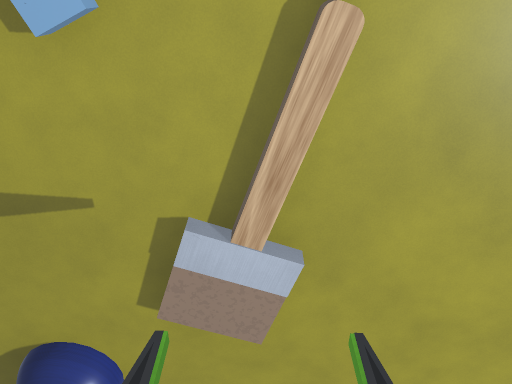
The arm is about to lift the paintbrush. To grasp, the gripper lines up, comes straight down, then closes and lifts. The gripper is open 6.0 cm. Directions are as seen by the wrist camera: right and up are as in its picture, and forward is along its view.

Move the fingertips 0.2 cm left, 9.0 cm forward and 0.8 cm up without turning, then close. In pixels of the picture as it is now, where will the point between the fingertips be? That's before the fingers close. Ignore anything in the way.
[253, 262]

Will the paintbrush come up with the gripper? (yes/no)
no

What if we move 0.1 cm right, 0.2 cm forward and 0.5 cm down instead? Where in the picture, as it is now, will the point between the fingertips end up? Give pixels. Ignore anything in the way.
[262, 350]

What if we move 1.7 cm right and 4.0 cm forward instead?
[297, 301]

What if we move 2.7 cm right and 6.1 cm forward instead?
[312, 289]

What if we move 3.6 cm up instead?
[258, 230]

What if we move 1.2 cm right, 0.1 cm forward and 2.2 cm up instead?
[294, 271]

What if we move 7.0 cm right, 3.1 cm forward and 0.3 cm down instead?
[426, 315]
